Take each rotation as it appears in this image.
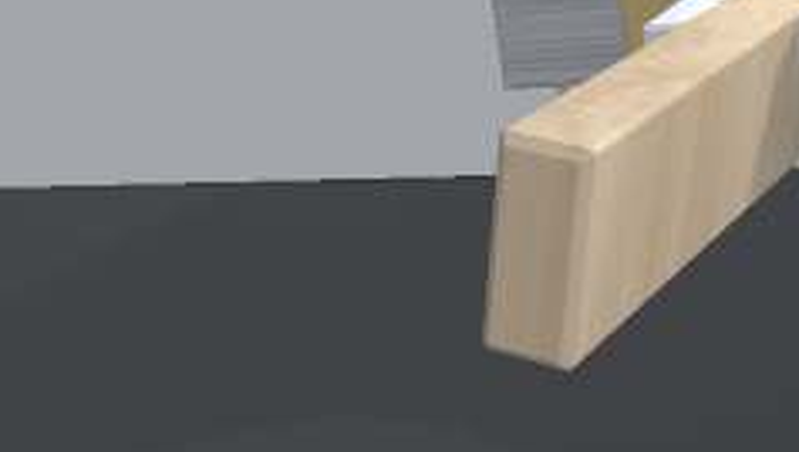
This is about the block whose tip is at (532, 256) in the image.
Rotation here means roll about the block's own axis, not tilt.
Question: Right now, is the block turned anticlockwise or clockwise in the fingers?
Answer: Clockwise
